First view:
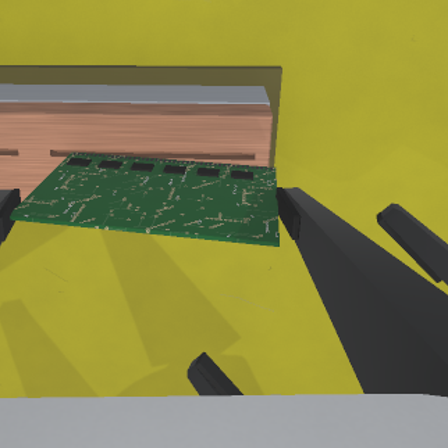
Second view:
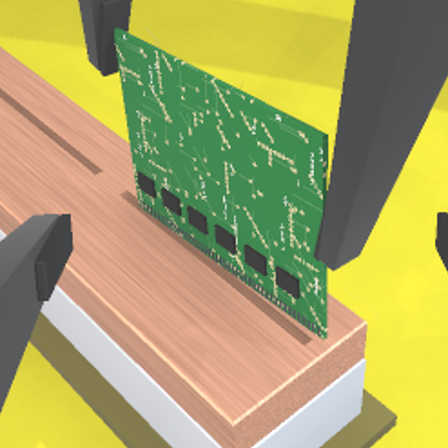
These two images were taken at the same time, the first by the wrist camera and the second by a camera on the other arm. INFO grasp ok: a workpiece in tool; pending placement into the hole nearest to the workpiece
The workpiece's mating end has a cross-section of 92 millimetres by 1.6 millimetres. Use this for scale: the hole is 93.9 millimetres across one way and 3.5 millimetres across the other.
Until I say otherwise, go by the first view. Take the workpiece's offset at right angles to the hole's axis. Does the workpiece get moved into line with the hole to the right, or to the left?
left
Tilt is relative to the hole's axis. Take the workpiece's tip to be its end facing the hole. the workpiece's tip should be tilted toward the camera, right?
yes
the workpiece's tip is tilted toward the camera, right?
no
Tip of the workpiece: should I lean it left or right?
Left.
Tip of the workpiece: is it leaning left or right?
Right.
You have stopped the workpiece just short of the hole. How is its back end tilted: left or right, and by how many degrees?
Left, 6.3°
